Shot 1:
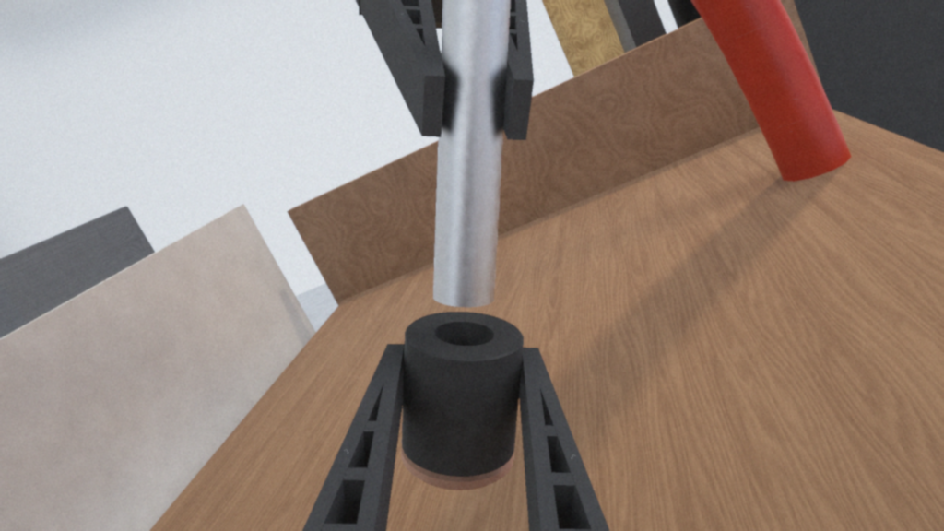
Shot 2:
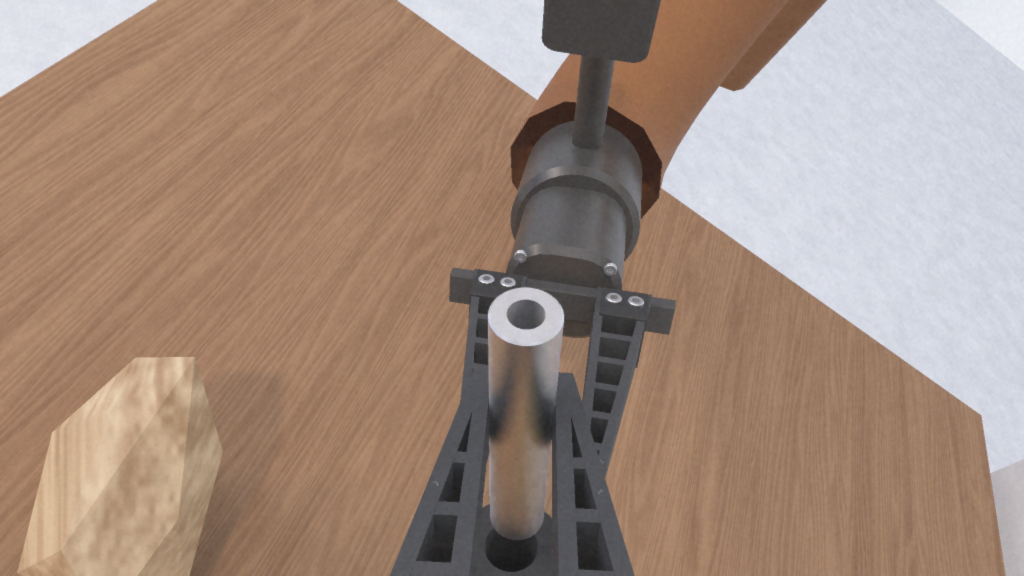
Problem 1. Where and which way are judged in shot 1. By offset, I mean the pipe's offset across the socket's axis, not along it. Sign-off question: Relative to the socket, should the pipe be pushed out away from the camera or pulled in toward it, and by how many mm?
Out away from the camera, 3 mm

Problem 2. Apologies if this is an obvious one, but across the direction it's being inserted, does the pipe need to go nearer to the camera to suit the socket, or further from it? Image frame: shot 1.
further

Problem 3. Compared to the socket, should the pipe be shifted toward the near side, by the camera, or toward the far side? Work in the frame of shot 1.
Toward the far side, 3 mm.

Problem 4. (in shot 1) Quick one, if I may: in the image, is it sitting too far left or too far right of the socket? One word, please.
left

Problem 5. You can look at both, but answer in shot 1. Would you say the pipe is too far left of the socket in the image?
Yes

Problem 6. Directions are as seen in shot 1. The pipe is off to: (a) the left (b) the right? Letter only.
a

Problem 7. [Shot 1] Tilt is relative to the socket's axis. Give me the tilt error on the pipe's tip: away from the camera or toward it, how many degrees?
Toward the camera, 4°
